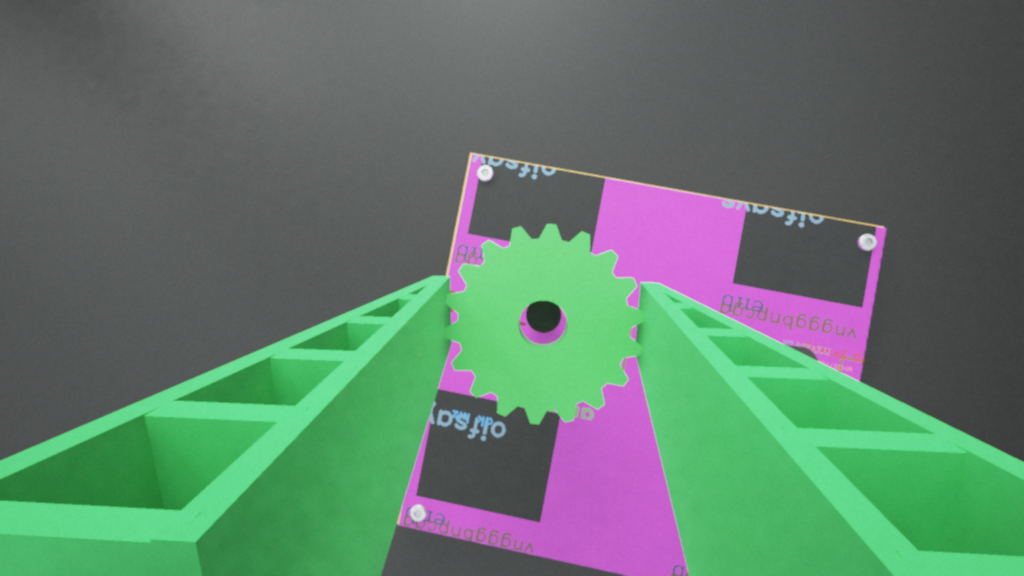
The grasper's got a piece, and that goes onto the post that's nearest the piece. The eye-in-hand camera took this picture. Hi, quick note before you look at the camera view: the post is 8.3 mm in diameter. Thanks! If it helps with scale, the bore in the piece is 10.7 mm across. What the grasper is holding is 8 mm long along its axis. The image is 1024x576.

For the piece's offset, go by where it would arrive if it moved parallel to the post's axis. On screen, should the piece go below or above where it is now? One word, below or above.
above

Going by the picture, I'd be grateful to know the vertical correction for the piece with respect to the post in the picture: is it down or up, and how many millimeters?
Up, 1.4 mm

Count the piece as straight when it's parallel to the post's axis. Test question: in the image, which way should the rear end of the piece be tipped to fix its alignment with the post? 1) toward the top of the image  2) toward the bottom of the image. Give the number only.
1

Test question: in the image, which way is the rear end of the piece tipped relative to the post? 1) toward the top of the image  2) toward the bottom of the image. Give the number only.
2

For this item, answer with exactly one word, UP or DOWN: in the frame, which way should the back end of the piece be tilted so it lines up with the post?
UP
